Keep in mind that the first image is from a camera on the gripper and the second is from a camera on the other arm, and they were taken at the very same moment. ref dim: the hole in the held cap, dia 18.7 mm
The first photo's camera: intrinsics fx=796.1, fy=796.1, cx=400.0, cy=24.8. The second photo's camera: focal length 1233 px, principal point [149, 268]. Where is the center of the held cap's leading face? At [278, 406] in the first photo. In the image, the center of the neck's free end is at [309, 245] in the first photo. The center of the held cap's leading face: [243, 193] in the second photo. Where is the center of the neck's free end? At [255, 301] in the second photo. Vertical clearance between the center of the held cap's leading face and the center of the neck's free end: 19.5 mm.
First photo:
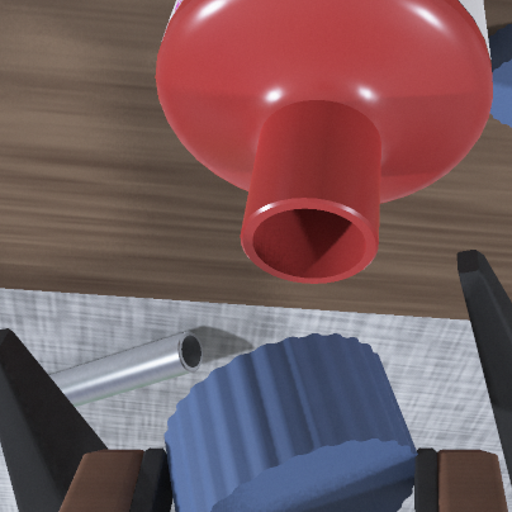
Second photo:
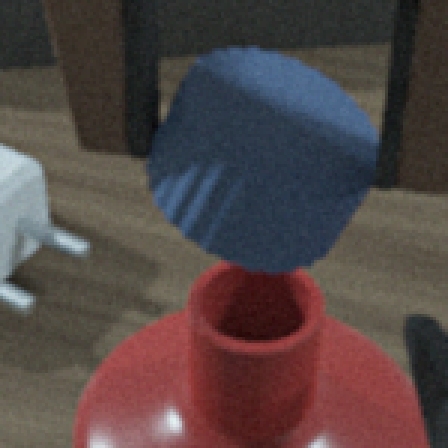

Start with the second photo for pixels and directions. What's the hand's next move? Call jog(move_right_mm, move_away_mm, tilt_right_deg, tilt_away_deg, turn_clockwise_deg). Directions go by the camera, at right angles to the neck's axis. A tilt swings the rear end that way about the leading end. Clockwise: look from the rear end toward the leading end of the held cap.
jog(2.0, 1.5, -22, 1, 0)
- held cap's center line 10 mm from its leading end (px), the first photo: [303, 498]
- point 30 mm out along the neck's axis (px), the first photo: [280, 505]
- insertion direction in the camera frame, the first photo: [0.00, -0.62, 0.78]
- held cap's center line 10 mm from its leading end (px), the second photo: [278, 131]
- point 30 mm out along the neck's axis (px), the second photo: [263, 112]
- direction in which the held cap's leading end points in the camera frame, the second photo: [-0.33, 0.64, 0.70]
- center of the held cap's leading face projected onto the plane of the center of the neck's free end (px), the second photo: [240, 310]
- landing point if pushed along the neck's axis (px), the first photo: [297, 253]
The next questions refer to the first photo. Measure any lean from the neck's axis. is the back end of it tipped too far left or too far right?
right
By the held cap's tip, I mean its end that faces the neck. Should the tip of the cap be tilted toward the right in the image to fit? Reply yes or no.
yes
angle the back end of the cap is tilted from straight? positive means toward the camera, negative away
+5.4°
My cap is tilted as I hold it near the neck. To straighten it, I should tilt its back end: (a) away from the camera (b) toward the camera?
a
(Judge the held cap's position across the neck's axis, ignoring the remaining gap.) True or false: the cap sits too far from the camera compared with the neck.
True
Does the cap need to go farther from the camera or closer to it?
Closer to the camera, by 2.0 mm.
